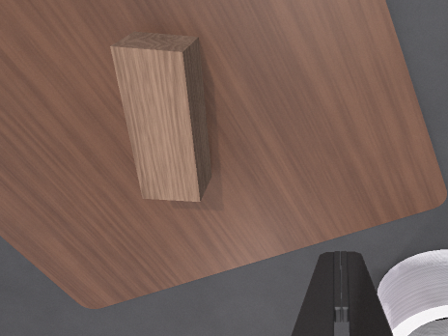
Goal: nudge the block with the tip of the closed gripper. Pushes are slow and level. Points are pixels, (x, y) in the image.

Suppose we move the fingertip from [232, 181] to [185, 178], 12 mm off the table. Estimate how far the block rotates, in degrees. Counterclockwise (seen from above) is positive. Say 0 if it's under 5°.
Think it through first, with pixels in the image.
In the image, it goes mostly left.
The center of mass is at [169, 121].
The push's line passes below the center of mass.
Pushing left, below the center of mass, turns it clockwise.
Answer: -20
